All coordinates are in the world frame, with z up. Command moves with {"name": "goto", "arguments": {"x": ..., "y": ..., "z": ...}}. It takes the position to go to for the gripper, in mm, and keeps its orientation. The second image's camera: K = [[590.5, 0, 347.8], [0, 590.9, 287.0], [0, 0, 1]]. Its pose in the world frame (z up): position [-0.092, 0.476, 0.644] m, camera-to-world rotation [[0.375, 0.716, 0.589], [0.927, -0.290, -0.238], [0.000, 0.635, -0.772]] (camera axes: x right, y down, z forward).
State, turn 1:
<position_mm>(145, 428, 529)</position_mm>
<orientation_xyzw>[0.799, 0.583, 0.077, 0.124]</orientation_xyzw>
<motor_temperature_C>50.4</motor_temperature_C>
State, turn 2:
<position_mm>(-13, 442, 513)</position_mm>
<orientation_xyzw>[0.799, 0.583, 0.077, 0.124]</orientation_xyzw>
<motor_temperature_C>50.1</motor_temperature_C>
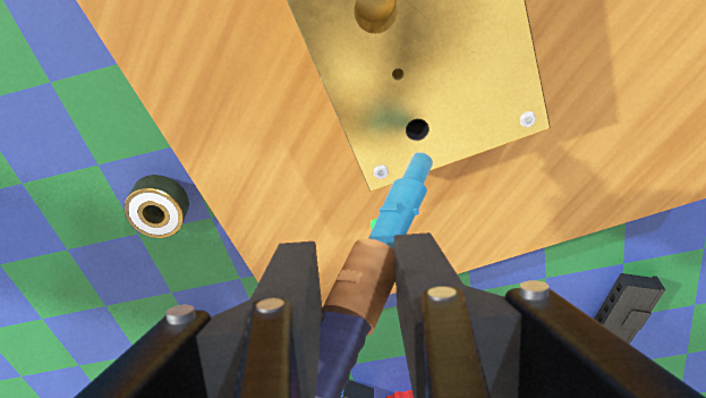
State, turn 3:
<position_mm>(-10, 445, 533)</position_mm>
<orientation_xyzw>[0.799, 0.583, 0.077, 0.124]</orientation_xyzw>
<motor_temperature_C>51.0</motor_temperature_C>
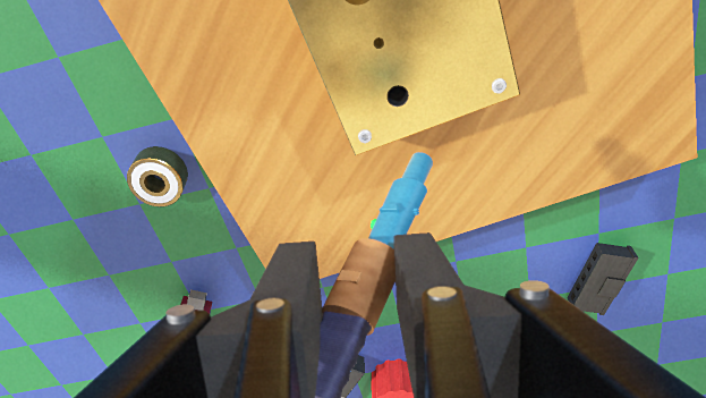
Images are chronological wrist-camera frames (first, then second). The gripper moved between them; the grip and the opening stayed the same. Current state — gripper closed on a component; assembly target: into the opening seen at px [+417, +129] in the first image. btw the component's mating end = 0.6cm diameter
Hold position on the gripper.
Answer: {"name": "goto", "arguments": {"x": -10, "y": 445, "z": 533}}
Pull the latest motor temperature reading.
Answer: 51.0 C
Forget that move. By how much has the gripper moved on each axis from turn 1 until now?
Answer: (-155, 17, 4)
